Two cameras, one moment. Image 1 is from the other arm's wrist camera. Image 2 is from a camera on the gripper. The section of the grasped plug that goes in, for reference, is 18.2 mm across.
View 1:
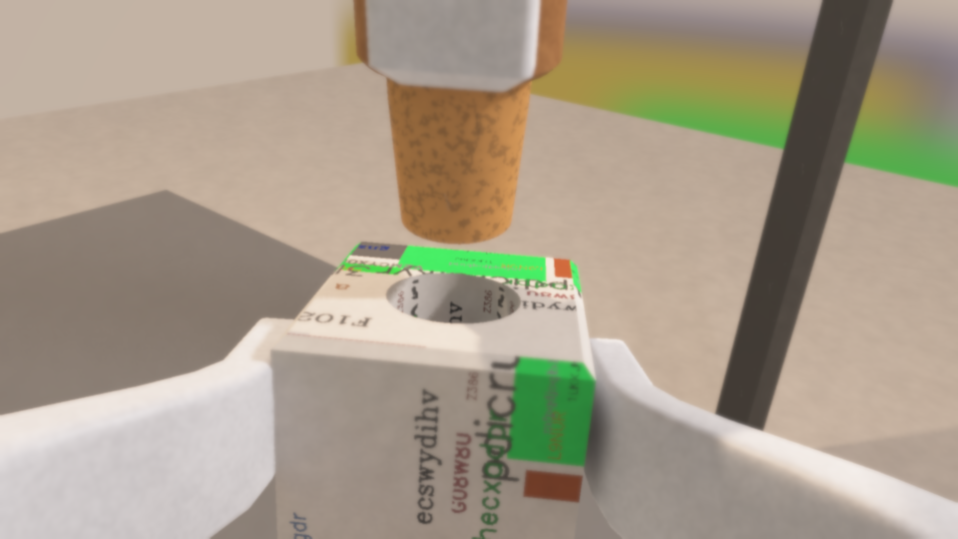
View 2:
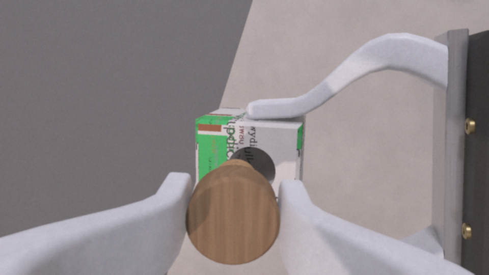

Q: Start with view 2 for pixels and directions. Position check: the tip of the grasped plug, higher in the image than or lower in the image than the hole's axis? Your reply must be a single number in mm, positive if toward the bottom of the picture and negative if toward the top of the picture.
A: 0.5
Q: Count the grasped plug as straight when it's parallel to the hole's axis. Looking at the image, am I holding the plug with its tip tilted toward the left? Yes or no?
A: Yes
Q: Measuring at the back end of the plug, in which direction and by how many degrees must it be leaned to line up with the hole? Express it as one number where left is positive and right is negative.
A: +12°
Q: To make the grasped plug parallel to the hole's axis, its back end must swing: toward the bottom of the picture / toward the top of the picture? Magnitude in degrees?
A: up, 1°
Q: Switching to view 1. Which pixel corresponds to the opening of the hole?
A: (453, 296)
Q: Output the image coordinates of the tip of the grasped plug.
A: (456, 217)
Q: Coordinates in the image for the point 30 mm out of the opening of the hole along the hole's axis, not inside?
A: (466, 78)
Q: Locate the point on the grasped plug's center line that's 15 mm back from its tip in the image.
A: (458, 114)
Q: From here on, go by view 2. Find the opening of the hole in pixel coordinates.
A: (250, 170)
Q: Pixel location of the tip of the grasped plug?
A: (235, 179)
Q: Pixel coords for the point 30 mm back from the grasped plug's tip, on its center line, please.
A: (233, 215)
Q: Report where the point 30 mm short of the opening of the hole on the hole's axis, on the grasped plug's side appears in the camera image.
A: (232, 198)
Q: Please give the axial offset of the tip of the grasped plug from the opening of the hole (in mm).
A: 10.6 mm
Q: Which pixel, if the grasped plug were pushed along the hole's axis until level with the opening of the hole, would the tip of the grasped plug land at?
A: (241, 171)
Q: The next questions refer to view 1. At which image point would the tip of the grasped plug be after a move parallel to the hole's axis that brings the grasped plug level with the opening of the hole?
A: (452, 286)
